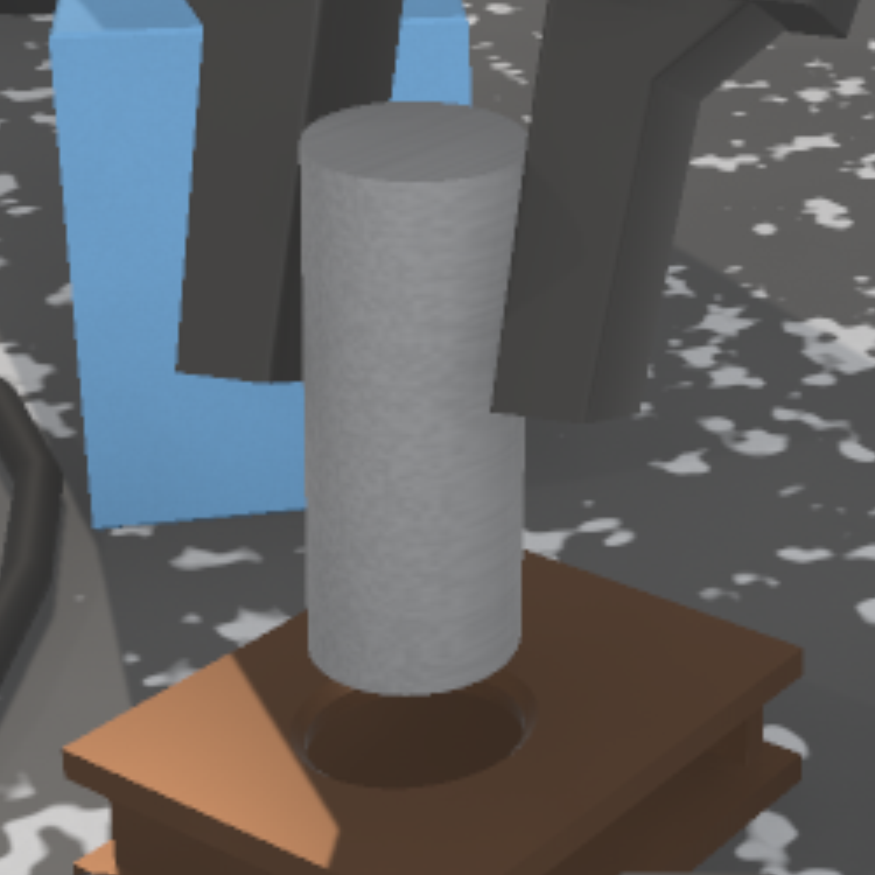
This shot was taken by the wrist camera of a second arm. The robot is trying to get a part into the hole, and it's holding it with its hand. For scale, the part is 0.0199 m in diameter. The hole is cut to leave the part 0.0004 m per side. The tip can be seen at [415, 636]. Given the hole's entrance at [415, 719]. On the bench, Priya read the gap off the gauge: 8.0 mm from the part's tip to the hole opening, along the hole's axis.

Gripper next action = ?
Swing the part's tail end 2 deg left and 2 deg farther from the camera, pivoting on its tip. Move the part 1.8 mm closer to the camera. Then guide it straight in.
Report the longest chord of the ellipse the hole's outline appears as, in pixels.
220
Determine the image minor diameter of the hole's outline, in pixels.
115
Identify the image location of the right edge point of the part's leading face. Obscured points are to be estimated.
[520, 630]
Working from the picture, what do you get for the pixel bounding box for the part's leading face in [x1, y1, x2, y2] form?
[308, 582, 520, 695]
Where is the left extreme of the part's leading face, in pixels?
[307, 643]
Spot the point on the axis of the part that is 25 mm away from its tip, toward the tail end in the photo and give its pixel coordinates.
[415, 405]
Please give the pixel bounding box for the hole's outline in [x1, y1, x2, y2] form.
[304, 662, 524, 780]
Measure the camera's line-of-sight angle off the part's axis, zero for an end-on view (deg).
58
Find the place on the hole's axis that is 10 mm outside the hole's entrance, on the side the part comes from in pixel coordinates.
[411, 628]
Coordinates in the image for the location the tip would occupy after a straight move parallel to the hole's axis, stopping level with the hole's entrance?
[418, 708]
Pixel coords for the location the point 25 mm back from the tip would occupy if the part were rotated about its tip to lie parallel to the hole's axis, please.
[405, 401]
